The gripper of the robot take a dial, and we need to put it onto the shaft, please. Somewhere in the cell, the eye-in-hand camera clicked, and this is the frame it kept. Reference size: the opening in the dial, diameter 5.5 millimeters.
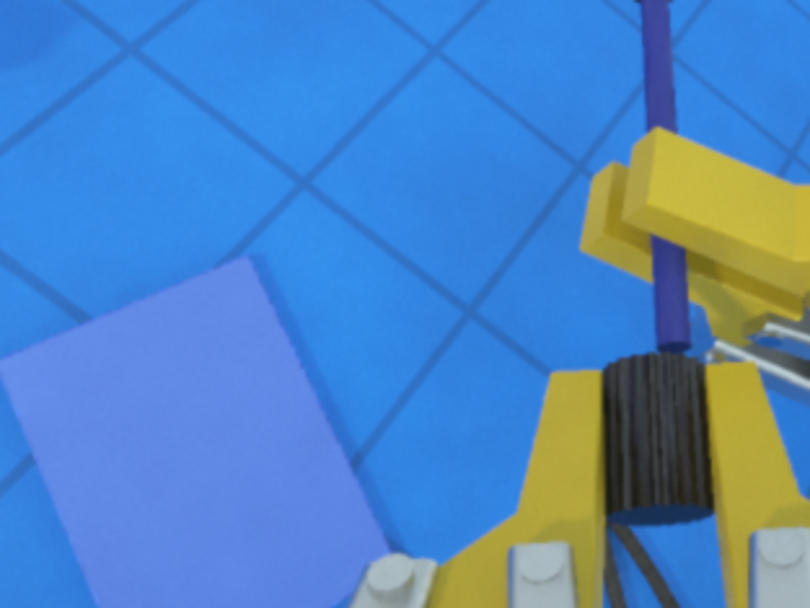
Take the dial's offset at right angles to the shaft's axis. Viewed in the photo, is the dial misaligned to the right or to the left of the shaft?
Left
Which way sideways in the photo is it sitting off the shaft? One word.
left
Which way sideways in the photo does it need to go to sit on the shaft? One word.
right
